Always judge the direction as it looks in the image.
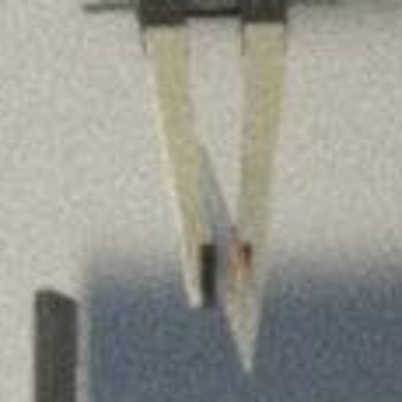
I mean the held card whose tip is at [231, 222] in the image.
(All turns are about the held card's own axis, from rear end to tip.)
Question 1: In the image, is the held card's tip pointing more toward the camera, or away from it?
Toward

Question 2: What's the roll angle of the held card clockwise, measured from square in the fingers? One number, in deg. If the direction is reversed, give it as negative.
-17.6
